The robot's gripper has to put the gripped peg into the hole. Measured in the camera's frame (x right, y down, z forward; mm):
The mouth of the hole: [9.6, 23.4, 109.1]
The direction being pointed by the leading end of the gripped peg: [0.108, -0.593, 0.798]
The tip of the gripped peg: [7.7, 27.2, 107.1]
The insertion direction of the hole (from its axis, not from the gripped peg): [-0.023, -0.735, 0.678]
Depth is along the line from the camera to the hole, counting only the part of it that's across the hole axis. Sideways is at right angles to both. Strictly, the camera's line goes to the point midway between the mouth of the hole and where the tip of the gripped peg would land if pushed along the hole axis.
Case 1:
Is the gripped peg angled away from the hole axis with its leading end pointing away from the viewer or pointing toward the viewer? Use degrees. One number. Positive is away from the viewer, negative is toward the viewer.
11.4

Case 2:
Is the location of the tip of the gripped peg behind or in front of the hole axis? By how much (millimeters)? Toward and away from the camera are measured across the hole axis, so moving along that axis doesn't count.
Behind, 0.9 mm

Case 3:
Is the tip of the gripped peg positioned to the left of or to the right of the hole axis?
Left

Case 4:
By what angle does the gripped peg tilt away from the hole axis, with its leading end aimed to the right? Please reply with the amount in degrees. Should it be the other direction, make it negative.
6.4
